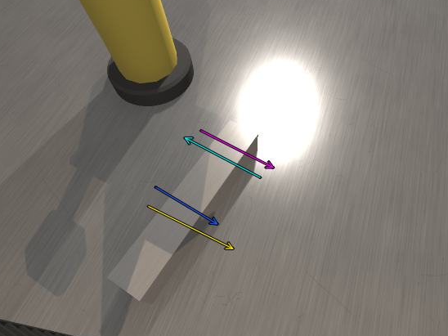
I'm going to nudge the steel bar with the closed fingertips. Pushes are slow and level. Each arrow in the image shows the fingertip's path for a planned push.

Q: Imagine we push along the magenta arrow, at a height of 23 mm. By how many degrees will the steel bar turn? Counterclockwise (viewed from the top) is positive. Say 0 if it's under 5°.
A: -35

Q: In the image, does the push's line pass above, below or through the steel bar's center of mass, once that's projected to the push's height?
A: Above it

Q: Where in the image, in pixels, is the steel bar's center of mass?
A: (194, 203)

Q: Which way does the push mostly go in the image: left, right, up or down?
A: right

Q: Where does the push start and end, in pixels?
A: From (200, 130) to (272, 167)
